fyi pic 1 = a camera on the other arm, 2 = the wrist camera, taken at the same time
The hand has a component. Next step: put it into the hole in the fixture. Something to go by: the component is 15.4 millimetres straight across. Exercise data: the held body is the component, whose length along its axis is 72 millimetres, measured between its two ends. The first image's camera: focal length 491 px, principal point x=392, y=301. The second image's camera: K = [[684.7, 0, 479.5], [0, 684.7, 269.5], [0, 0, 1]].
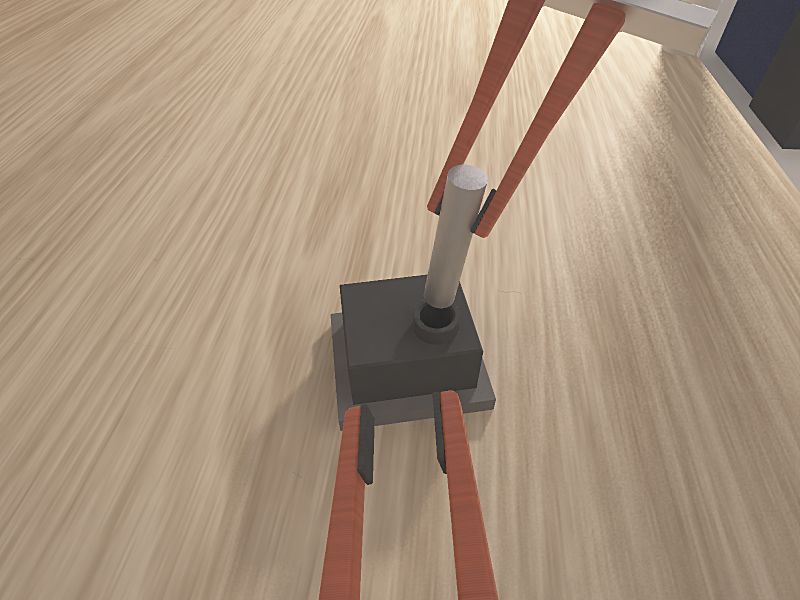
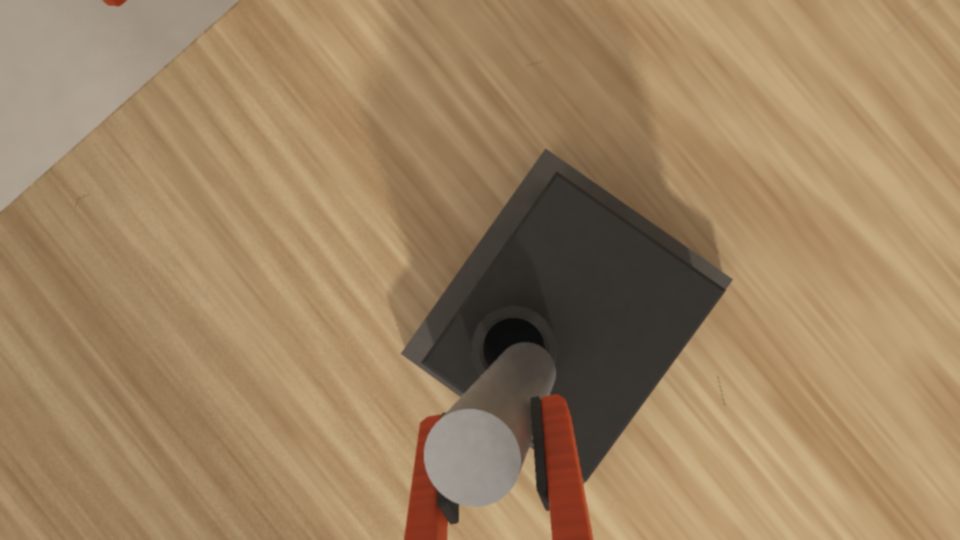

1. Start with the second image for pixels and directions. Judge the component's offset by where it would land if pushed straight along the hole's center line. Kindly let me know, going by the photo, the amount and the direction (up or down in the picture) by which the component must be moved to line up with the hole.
Up, 4.9 mm

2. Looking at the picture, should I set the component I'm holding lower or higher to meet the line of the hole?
higher

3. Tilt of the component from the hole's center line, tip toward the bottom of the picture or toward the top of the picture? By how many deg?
1° up

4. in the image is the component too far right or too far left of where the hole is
too far right

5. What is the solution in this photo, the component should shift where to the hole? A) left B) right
A

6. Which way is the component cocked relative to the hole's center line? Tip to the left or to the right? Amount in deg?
7° right

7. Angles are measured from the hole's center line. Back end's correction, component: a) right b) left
a
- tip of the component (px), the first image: x=439, y=296
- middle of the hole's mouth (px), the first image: x=436, y=314
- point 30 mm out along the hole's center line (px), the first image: x=439, y=270
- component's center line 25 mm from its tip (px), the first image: x=447, y=261
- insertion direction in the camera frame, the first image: [0.02, 0.68, 0.74]
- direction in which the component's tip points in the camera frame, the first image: [-0.08, 0.62, 0.78]
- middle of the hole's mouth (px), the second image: x=513, y=349
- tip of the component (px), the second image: x=526, y=371
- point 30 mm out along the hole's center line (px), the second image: x=512, y=366
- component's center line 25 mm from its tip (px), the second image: x=513, y=392
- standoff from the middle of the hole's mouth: 7.0 mm
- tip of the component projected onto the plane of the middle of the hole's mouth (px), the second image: x=525, y=367
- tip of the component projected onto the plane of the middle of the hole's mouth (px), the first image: x=438, y=305

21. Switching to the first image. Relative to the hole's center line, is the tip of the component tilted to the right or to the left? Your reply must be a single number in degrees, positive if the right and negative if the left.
-6

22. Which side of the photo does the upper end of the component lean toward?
The right.
